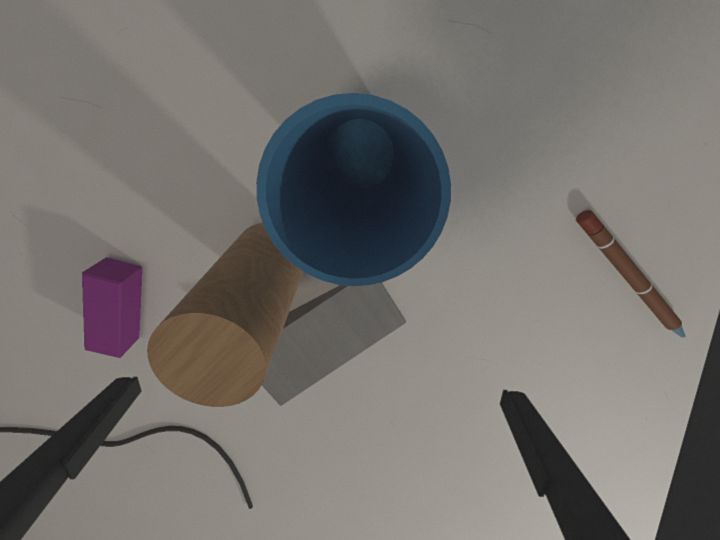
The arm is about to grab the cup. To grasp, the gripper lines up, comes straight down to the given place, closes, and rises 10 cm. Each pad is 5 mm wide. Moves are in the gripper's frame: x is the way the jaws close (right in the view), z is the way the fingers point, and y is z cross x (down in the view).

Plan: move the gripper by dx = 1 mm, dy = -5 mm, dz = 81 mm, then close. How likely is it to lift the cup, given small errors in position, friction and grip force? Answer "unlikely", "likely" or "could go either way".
unlikely

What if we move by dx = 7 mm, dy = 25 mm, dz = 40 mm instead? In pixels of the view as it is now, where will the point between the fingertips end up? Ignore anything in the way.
(350, 365)

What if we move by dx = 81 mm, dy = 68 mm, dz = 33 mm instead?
(526, 466)

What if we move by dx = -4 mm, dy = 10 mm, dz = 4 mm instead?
(307, 403)

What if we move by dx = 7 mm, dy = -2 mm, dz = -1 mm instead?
(345, 386)

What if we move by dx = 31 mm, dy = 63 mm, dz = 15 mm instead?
(410, 494)

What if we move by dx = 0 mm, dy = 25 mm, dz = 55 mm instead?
(336, 340)

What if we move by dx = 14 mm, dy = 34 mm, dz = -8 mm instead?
(368, 506)

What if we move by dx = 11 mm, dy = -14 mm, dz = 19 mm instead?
(364, 307)
